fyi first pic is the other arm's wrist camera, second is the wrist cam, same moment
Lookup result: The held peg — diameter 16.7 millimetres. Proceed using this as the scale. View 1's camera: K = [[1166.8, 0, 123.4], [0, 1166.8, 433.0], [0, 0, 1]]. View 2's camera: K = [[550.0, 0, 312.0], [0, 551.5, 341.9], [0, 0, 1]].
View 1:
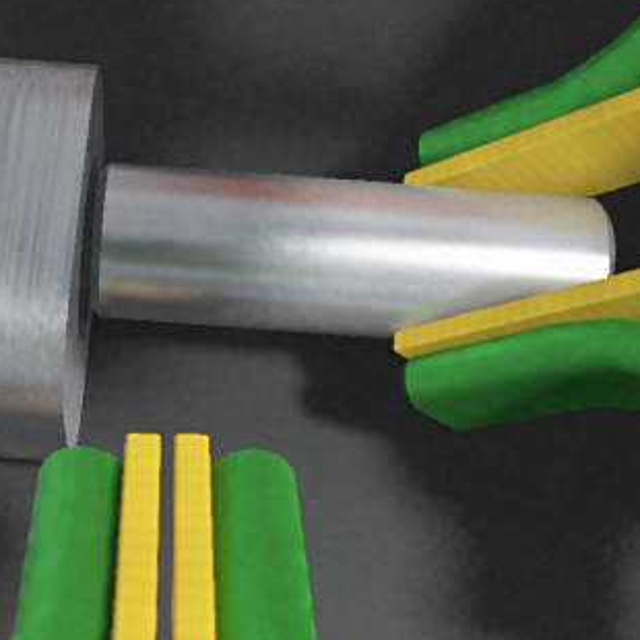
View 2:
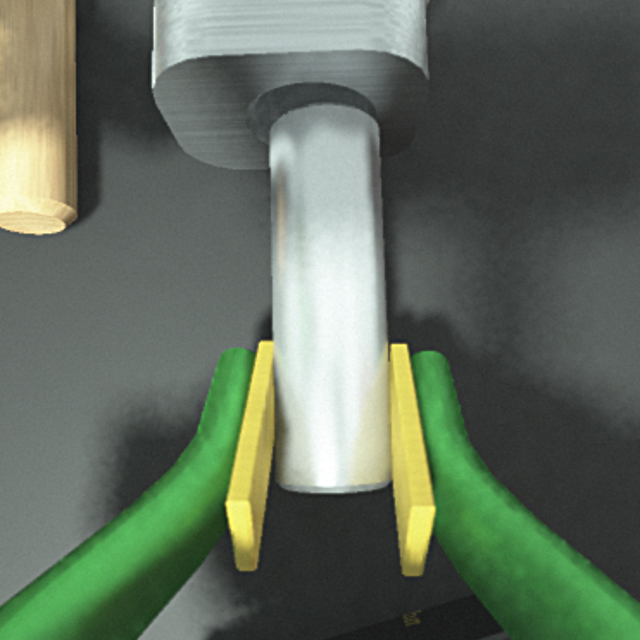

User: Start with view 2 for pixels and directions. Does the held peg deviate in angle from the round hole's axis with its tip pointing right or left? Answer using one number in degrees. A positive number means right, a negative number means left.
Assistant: 0

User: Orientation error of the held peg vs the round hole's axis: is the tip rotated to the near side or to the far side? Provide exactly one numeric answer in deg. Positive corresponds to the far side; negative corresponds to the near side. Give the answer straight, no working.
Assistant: 0

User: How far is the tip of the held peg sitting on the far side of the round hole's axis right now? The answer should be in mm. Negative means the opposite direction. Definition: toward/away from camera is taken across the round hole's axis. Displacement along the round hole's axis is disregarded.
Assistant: 1

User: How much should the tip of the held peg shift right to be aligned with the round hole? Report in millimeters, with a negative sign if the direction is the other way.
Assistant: -2

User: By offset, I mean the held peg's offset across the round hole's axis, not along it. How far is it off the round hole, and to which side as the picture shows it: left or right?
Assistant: 2 mm to the right
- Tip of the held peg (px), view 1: [96, 239]
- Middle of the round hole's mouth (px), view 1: [88, 249]
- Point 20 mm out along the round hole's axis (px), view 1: [272, 265]
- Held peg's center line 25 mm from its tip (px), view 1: [324, 257]
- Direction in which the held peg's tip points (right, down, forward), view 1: [-1.00, -0.08, 0.03]
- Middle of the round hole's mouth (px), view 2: [311, 121]
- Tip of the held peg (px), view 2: [324, 128]
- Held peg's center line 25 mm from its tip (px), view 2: [328, 288]
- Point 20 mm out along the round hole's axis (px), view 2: [313, 248]
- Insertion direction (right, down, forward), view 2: [-0.02, -0.99, 0.13]
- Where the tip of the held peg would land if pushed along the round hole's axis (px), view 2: [323, 124]
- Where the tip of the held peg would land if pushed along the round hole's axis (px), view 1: [90, 239]
